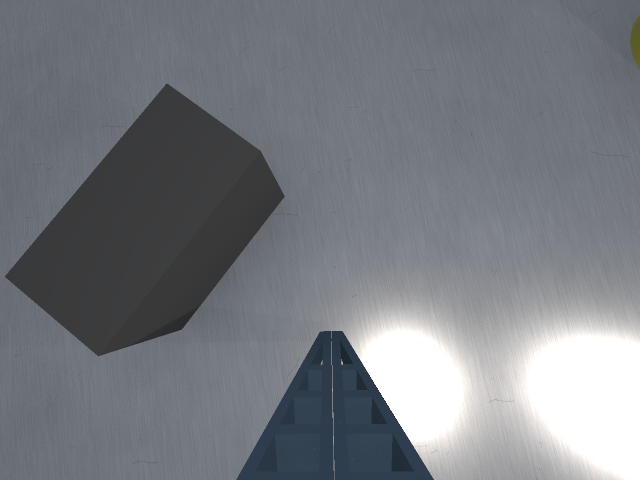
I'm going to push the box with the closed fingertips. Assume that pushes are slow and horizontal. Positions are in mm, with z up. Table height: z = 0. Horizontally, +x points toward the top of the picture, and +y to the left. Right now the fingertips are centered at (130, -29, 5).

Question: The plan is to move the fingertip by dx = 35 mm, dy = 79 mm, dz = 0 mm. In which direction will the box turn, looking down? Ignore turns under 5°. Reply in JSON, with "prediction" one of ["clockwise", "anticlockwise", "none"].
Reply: {"prediction": "clockwise"}
